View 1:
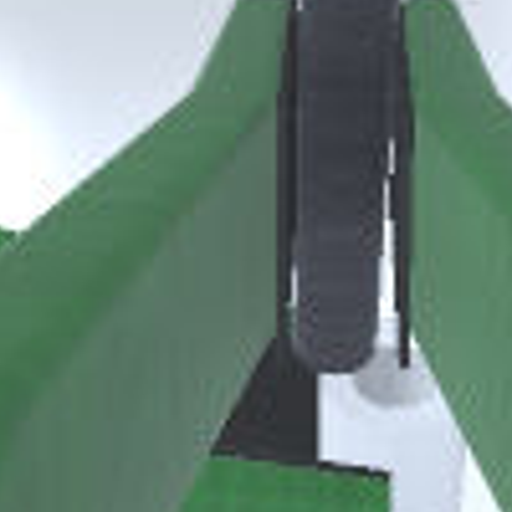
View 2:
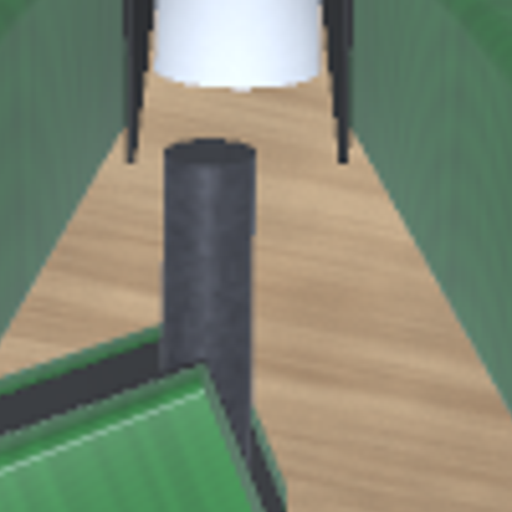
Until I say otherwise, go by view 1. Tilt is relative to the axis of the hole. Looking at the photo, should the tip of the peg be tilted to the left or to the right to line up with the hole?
To the right.
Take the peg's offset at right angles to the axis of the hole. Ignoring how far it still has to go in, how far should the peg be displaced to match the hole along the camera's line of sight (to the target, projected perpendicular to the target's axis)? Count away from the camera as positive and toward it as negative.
+2 mm
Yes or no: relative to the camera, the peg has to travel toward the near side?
No
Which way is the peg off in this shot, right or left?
It's off to the left.
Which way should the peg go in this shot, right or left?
It should go right.
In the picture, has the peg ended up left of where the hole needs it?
Yes
